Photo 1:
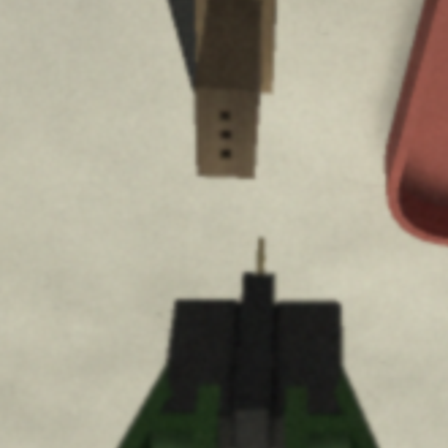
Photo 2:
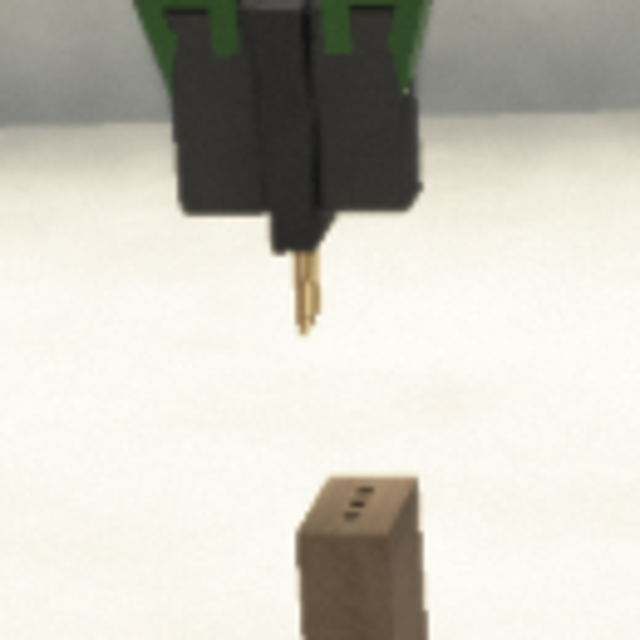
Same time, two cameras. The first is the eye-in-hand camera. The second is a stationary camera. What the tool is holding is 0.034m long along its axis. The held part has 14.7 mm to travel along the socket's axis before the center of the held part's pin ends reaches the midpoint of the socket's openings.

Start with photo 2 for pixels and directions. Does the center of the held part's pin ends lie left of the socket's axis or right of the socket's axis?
Left
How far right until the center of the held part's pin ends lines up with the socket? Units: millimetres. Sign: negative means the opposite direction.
+3.4
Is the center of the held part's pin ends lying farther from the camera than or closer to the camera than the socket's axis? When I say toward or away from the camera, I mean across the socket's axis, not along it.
Farther
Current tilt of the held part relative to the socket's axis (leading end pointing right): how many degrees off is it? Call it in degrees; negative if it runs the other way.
0
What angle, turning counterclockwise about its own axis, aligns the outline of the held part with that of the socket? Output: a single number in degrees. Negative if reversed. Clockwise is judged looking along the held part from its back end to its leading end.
-2
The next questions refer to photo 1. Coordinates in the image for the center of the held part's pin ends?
(261, 258)
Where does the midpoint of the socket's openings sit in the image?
(225, 135)
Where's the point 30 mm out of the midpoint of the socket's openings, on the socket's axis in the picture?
(211, 267)
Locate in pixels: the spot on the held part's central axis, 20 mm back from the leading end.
(256, 356)
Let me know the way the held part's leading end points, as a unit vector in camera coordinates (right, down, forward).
[-0.02, -0.68, 0.74]
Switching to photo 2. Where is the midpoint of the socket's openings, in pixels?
(357, 503)
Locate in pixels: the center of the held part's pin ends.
(310, 325)
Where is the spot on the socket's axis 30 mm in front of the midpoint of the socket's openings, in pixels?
(338, 212)
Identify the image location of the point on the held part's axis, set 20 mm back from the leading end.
(297, 133)
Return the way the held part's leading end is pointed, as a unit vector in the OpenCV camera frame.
[0.00, 0.96, 0.29]
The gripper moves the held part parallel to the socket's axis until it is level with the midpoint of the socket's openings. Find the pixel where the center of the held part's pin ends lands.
(319, 462)
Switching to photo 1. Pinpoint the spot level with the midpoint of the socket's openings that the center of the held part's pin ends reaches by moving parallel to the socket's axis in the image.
(265, 197)
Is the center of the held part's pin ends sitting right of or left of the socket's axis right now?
Right
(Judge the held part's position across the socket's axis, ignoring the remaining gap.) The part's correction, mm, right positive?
-6.9 mm
